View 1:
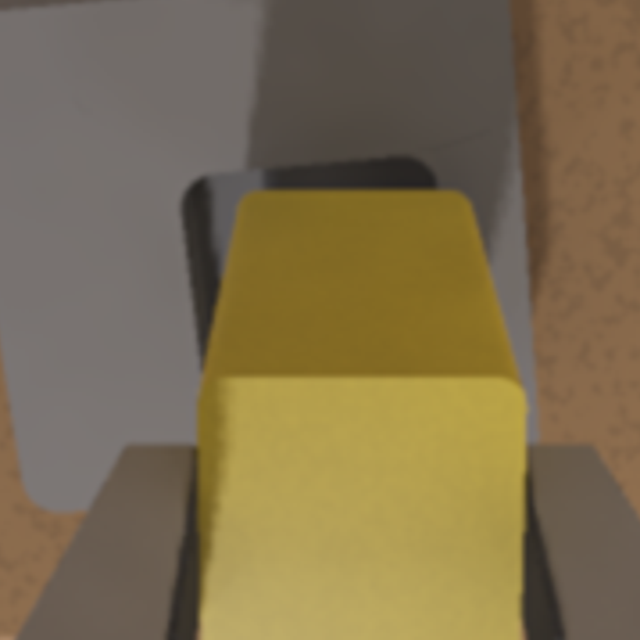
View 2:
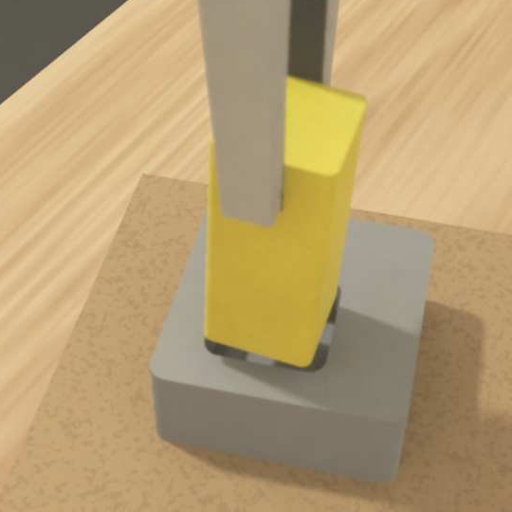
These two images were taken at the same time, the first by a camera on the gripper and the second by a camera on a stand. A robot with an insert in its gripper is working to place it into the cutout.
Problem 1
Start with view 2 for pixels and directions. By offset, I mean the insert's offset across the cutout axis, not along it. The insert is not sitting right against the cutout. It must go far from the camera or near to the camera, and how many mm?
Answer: Far from the camera, by 3 mm.

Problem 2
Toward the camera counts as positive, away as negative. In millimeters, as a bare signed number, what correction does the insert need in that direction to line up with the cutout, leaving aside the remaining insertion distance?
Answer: -3

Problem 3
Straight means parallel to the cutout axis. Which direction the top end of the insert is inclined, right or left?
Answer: It is inclined to the right.

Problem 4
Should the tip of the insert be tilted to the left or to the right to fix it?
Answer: The tip should be tilted to the right.

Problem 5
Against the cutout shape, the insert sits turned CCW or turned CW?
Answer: CW

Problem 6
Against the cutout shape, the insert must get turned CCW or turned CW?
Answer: CCW
